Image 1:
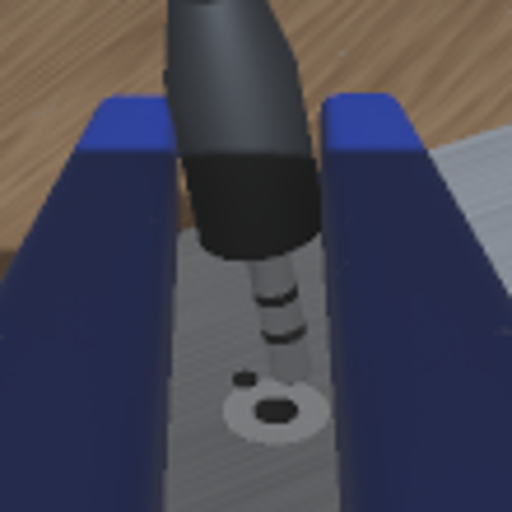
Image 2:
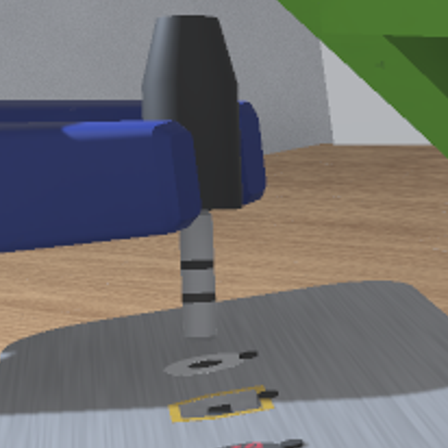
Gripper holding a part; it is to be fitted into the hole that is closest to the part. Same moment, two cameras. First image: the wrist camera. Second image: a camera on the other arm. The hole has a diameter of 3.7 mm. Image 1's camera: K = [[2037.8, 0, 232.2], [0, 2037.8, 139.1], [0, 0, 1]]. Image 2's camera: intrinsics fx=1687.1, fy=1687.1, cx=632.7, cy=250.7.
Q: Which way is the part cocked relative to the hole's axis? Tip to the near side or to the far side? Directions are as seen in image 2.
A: Near side
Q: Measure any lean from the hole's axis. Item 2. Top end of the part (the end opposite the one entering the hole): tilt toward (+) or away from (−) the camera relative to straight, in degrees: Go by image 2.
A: -8°
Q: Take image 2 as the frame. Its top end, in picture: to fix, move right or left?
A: left
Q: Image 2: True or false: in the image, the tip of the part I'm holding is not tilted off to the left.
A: False
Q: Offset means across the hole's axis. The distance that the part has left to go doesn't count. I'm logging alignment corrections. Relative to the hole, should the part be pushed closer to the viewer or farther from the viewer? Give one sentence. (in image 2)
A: It should be pushed farther from the viewer.
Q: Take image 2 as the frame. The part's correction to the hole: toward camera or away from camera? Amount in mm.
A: Away from camera, 1.5 mm.
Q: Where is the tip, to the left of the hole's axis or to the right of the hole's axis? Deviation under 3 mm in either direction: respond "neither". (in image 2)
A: neither
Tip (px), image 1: (293, 376)
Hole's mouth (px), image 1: (276, 410)
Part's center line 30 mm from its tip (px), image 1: (223, 40)
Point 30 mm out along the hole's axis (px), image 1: (275, 78)
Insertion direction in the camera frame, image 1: [0.01, 0.87, 0.49]
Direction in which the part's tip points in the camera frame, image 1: [0.18, 0.87, 0.46]
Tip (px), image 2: (200, 341)
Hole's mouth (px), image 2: (205, 364)
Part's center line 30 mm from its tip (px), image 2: (189, 60)
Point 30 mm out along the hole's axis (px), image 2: (163, 88)
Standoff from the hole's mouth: 2.9 mm
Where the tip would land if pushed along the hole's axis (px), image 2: (204, 367)
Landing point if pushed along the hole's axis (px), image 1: (293, 405)
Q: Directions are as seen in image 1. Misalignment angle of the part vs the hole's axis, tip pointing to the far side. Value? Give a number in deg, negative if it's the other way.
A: -1
